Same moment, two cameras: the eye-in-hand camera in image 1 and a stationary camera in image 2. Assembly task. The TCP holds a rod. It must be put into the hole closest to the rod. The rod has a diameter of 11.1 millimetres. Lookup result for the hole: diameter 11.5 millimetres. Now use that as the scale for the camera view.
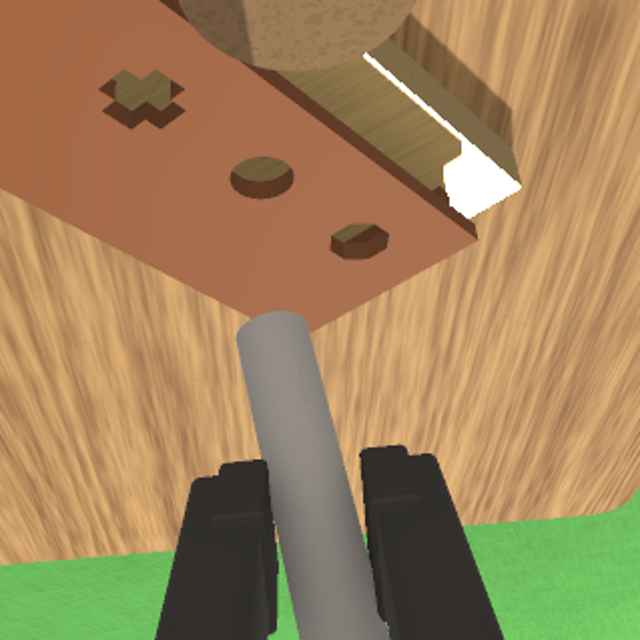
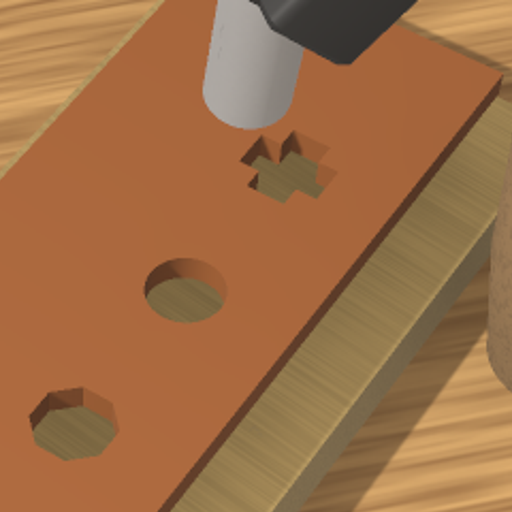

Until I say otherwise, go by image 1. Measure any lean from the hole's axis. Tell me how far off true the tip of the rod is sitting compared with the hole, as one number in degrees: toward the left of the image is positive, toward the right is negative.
8°
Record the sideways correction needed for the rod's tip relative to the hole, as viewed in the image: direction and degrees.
Right, 8°
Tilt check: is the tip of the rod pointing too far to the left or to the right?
left
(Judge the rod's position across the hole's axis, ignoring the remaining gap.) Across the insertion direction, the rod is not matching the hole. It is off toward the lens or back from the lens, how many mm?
Toward the lens, 6.1 mm.
